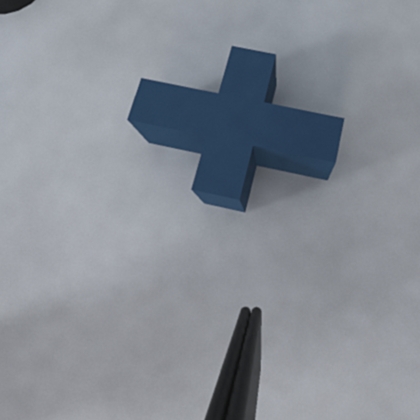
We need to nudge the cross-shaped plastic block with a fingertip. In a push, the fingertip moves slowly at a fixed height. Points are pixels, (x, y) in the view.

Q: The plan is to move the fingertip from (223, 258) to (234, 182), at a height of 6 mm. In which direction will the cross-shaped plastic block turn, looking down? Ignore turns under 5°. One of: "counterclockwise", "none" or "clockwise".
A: none
